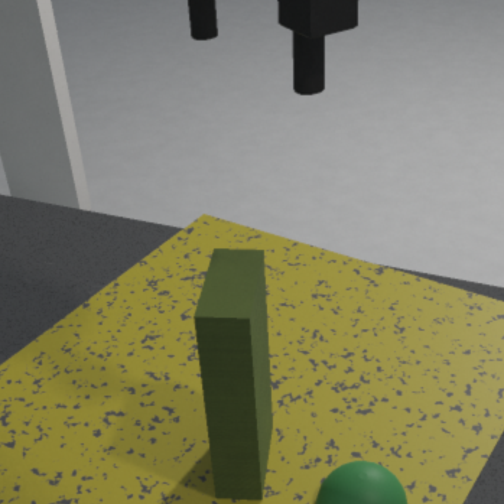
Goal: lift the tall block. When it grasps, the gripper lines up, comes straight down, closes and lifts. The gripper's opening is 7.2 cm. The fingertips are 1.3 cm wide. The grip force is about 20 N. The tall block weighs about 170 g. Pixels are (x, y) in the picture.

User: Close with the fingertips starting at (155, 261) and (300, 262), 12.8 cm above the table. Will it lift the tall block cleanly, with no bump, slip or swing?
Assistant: No.
